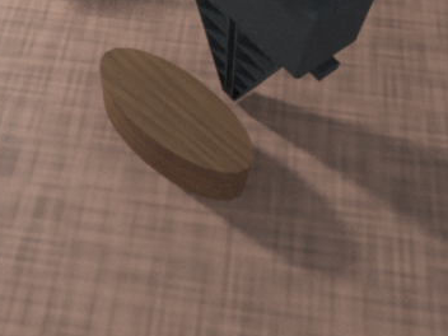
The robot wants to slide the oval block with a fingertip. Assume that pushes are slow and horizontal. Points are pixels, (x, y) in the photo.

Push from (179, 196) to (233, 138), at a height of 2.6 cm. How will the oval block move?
It slides, and turns counterclockwise by about 35° (seen from above).
